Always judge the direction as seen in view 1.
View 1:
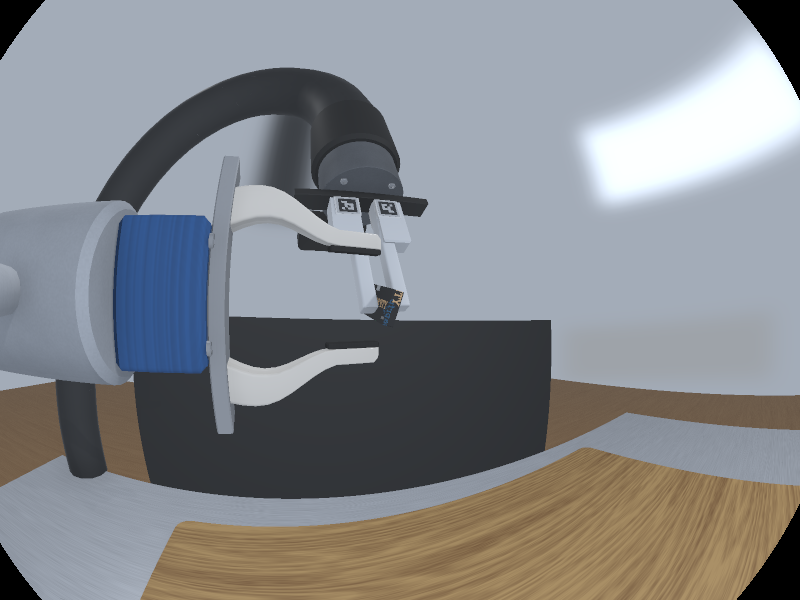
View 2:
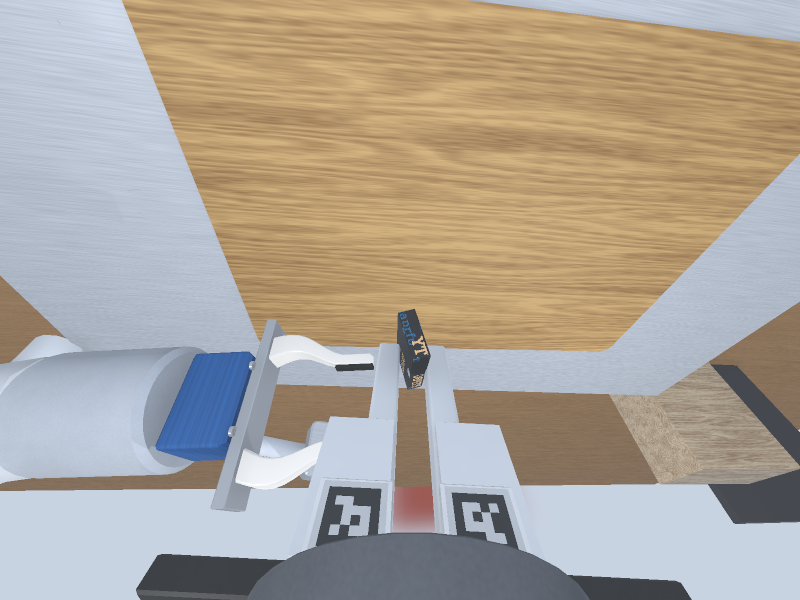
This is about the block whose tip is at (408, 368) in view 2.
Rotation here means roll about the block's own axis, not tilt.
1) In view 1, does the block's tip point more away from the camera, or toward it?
Toward
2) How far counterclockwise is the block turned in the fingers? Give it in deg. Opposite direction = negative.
-18
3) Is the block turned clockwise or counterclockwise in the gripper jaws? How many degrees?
Clockwise, 18°
